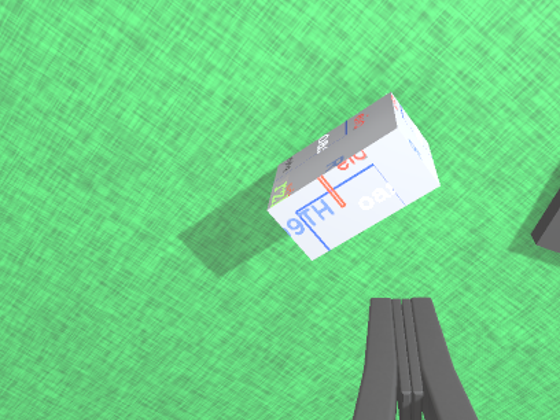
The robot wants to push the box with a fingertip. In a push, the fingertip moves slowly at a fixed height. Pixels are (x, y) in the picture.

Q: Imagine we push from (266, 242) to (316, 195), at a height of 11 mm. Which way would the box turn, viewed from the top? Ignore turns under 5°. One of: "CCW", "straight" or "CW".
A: straight
